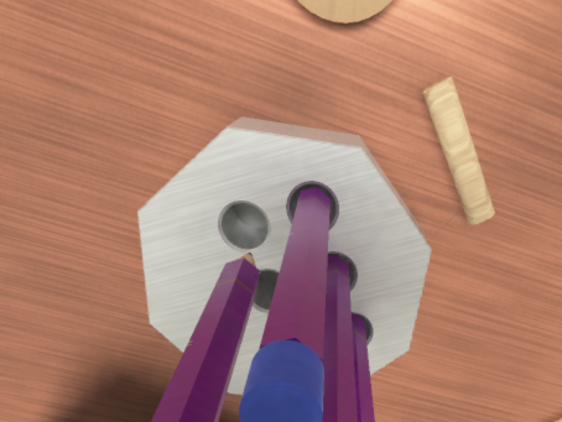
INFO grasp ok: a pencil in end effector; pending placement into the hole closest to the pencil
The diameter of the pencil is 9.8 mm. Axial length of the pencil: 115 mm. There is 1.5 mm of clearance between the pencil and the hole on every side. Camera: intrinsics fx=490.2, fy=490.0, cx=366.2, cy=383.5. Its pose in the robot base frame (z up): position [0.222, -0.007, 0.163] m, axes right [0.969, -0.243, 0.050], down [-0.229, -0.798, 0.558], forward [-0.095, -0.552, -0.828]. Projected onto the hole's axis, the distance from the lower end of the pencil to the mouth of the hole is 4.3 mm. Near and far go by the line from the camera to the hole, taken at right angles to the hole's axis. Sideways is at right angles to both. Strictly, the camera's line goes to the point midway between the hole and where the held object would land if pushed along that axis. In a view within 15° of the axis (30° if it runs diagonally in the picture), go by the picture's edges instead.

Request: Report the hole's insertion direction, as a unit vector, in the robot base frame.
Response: [0.00, 0.00, -1.00]
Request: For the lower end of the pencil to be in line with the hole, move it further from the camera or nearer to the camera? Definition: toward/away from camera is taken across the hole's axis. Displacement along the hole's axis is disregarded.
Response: nearer
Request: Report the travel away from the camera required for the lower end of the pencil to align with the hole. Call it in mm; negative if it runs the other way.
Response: -4.5
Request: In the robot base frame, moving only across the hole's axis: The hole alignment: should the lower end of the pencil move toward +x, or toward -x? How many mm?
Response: +x, 0.2 mm
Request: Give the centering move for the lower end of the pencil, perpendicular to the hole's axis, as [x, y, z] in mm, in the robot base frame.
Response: [0.2, 6.3, 0.0]
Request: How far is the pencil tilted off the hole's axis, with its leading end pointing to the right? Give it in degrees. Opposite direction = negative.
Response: -1
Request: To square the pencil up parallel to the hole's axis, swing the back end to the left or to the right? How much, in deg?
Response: left, 1°
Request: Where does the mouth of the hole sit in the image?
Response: (244, 227)
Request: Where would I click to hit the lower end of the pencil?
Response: (250, 254)
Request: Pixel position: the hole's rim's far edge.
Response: (235, 247)
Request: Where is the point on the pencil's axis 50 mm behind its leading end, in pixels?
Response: (216, 344)
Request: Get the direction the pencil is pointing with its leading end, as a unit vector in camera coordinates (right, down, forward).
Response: [-0.06, -0.57, 0.82]
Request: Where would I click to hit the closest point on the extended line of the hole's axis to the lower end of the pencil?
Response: (242, 232)
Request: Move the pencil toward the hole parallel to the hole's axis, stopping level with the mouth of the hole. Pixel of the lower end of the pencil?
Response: (252, 249)
